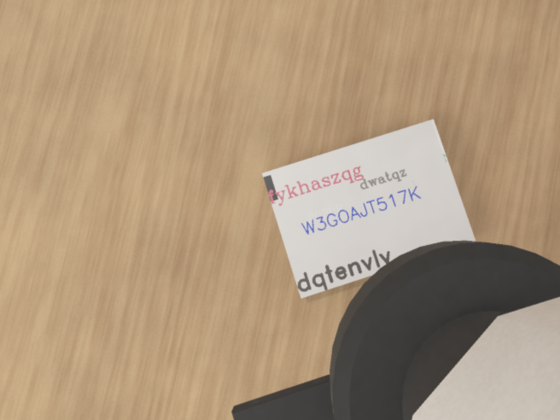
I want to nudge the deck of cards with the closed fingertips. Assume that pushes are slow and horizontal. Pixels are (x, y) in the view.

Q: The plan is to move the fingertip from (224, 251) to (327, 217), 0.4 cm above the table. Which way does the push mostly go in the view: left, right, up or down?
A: right

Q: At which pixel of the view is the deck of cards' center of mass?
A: (366, 207)

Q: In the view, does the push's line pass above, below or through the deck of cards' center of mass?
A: Through it

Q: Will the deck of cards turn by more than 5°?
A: No.
